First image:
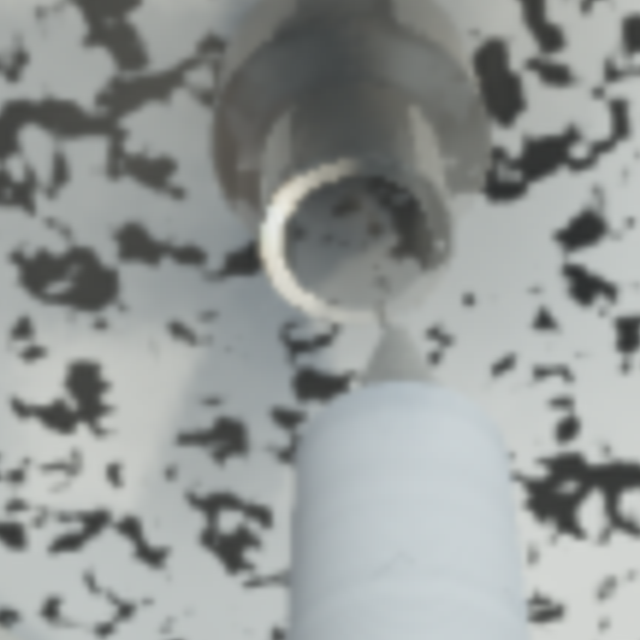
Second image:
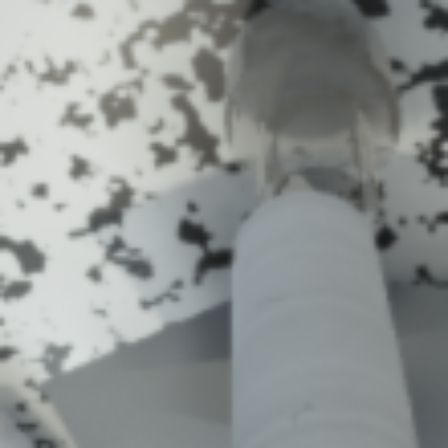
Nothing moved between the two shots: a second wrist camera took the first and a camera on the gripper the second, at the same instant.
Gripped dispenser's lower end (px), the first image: x=396, y=335
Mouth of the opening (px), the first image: x=356, y=243
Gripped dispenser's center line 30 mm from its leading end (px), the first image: x=405, y=573
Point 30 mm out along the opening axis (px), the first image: x=367, y=427
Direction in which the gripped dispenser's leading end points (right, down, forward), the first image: [0.03, -0.69, 0.73]
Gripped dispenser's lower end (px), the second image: x=296, y=182
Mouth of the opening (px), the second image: x=319, y=205
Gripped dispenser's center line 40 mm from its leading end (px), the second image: x=316, y=371
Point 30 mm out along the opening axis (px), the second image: x=330, y=351
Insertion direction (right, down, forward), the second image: [0.01, -0.61, 0.79]
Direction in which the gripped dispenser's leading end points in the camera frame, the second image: [-0.01, -0.53, 0.85]
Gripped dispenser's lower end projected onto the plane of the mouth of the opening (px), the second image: x=296, y=164
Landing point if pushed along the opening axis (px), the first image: x=393, y=311

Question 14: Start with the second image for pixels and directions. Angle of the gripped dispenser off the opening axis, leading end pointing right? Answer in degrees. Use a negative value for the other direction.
-2

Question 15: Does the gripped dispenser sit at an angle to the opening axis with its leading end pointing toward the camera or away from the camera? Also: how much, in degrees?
Away, 5°

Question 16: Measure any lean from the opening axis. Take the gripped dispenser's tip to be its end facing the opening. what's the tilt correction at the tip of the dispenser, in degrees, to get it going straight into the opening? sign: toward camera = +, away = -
+5°

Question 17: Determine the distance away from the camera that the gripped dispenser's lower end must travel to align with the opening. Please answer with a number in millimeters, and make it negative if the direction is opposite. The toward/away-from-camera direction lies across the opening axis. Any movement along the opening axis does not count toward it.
7.2

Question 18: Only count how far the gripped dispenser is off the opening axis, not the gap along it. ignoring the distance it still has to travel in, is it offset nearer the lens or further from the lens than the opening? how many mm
nearer the lens, 7.2 mm

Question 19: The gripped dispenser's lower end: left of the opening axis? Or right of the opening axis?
Left

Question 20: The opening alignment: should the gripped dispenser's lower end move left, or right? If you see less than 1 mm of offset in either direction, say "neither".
Right

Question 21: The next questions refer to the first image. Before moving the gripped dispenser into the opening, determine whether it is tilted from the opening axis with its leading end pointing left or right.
Right

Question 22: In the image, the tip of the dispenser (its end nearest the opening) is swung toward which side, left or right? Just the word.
right
